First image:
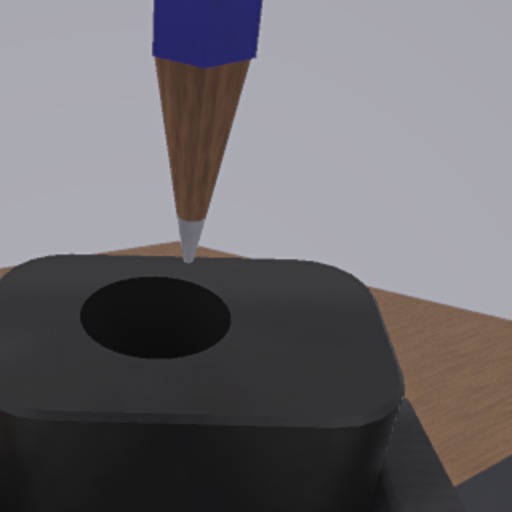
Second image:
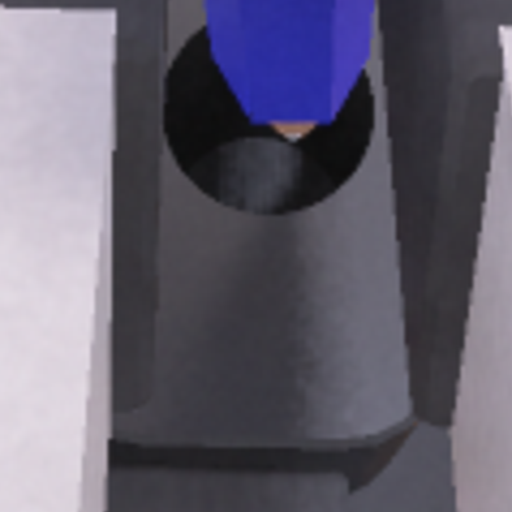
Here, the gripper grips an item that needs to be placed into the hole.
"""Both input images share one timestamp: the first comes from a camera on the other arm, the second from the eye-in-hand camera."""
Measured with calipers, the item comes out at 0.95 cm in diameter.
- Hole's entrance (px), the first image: (155, 315)
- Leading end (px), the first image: (188, 260)
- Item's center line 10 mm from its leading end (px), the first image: (195, 161)
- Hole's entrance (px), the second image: (267, 108)
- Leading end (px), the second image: (293, 133)
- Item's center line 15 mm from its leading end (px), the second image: (291, 75)
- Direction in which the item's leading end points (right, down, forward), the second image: [0.10, 0.38, 0.92]
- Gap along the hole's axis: 0.53 cm
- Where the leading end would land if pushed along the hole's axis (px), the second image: (291, 150)
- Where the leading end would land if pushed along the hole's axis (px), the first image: (185, 307)
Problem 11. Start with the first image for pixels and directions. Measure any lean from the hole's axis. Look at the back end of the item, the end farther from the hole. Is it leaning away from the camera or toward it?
Toward it
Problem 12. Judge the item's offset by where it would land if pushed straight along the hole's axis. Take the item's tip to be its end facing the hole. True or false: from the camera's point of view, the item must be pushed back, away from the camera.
False
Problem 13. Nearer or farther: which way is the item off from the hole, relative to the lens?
Farther
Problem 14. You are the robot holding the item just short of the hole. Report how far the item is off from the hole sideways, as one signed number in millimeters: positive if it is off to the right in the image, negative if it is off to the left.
+3.0 mm
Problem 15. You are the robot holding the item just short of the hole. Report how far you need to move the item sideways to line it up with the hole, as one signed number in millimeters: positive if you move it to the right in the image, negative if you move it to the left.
-3.0 mm
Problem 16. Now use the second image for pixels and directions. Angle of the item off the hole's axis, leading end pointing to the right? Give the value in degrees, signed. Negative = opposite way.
2
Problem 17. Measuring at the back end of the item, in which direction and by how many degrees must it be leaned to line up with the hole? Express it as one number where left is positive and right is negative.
-2°
